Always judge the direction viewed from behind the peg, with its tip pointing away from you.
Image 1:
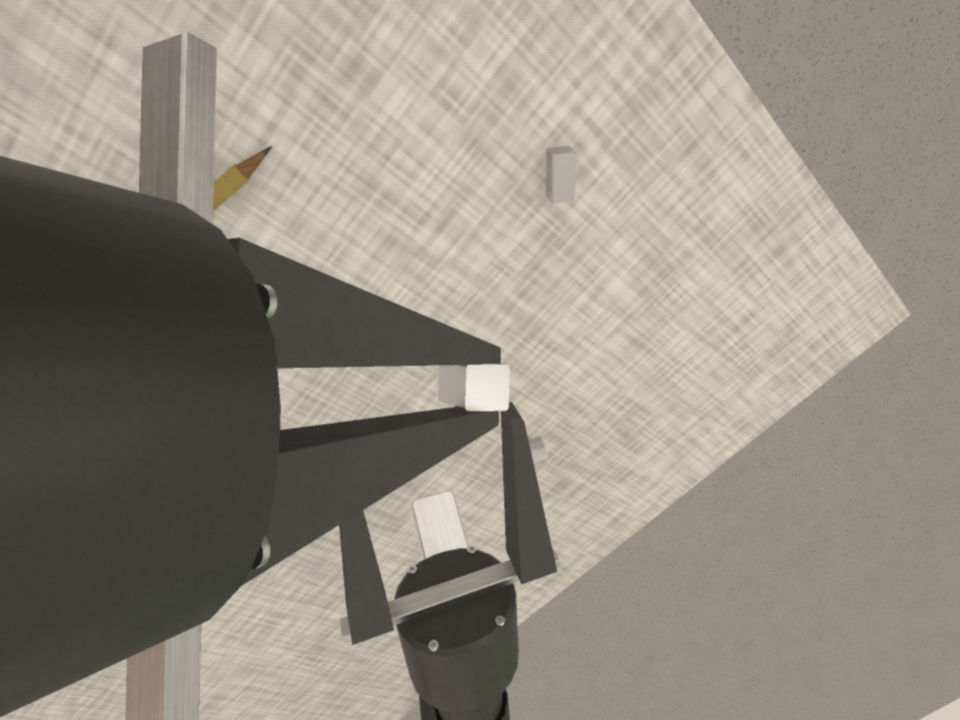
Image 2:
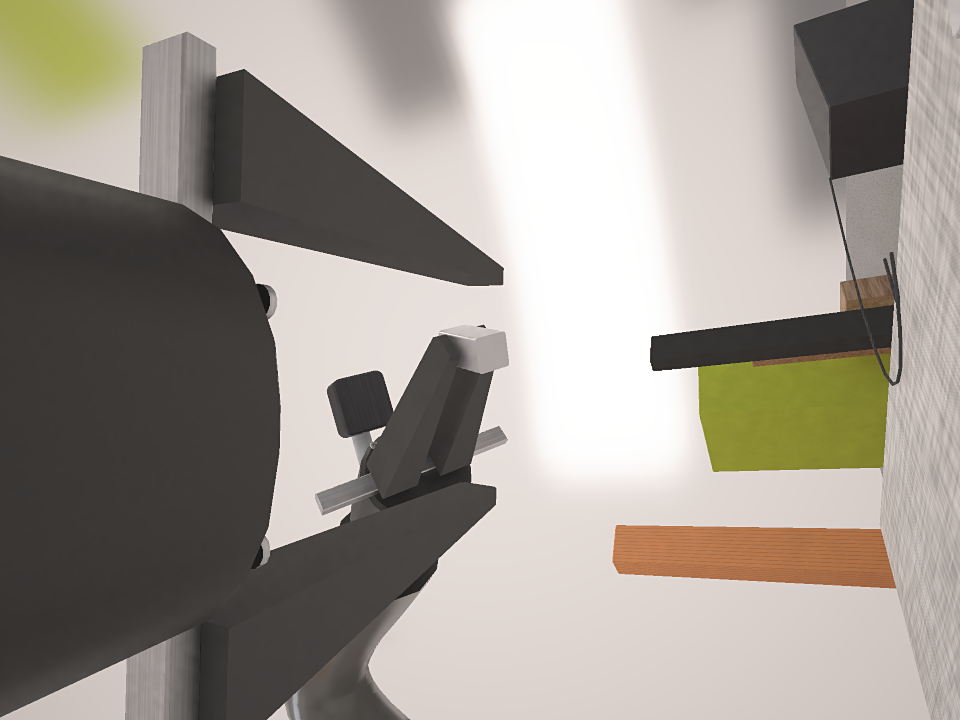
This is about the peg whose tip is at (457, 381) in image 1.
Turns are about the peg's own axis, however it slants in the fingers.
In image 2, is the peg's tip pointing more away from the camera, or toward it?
Toward
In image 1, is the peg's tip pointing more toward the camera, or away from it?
Away
